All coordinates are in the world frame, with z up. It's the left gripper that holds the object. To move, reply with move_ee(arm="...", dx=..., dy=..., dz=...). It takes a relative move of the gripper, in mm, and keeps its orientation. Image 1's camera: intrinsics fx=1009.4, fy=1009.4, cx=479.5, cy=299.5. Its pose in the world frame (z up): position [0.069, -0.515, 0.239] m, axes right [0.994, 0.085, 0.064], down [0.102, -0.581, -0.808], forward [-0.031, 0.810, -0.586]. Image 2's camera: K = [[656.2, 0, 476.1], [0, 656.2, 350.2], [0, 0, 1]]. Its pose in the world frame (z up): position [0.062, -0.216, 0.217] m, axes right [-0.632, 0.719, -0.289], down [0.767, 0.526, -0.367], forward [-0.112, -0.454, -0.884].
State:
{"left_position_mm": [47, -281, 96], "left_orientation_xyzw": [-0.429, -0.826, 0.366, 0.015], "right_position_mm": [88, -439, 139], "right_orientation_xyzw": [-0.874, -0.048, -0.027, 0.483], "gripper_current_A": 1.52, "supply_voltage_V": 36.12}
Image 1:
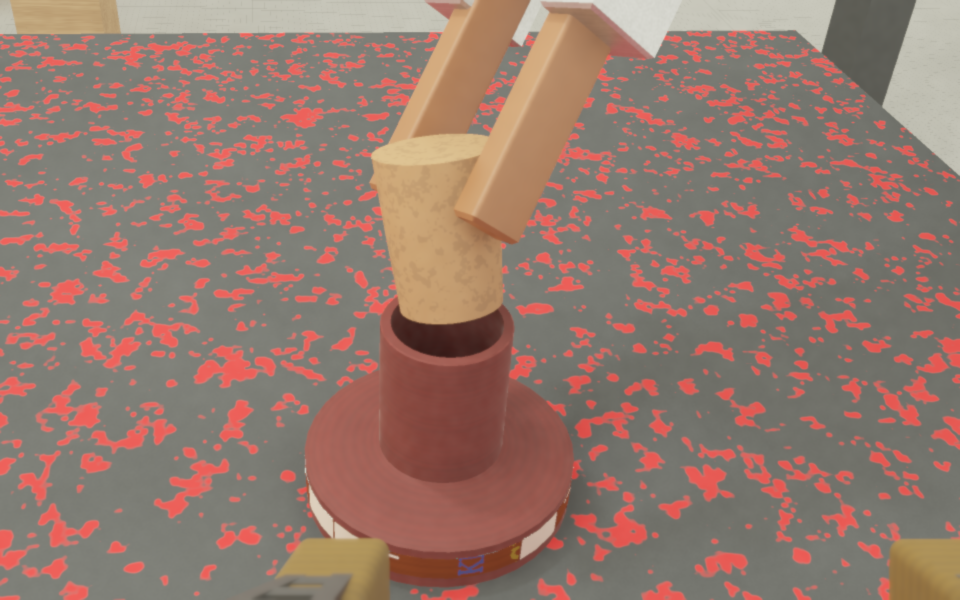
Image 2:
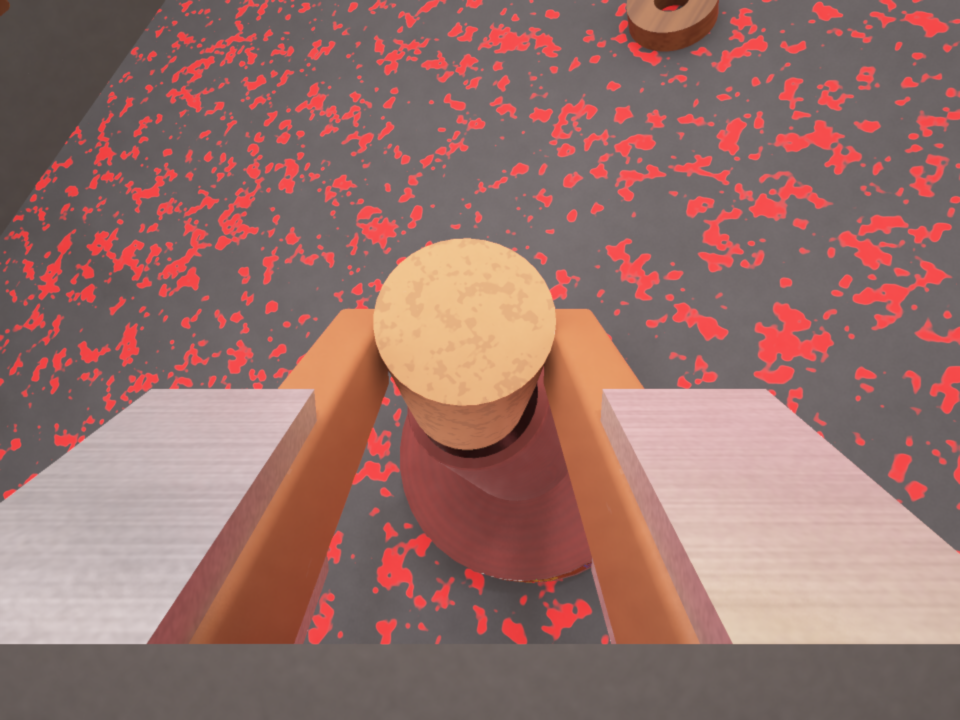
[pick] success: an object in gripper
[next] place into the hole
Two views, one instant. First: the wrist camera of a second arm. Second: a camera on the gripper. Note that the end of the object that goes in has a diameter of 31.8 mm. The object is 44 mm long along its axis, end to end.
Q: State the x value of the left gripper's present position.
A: 47
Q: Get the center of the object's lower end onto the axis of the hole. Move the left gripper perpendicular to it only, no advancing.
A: move_ee(arm="left", dx=-1, dy=0, dz=0)
